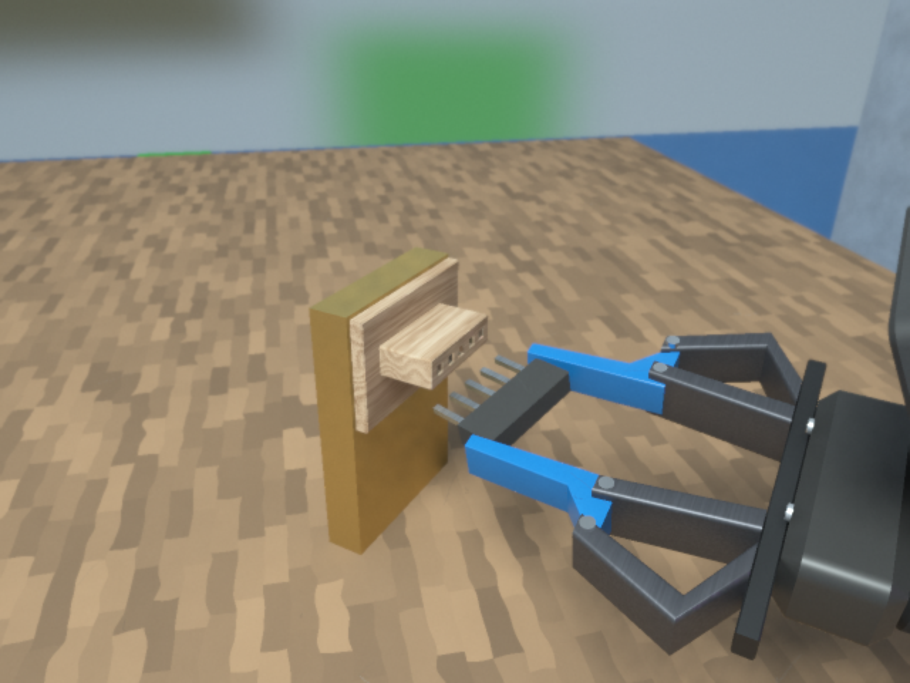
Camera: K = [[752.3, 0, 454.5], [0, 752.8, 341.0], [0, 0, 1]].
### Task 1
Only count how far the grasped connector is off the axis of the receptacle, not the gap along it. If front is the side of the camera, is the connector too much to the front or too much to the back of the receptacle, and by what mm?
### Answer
Too much to the front, 7 mm.

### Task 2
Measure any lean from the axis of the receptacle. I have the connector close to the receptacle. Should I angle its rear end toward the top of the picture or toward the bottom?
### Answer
Top

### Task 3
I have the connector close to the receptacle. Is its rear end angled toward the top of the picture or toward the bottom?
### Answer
Bottom

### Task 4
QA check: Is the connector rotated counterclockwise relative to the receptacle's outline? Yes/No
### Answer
Yes

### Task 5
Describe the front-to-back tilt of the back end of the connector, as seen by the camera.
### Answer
Leaning toward the camera

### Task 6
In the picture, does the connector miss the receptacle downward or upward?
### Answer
It misses downward in the picture.
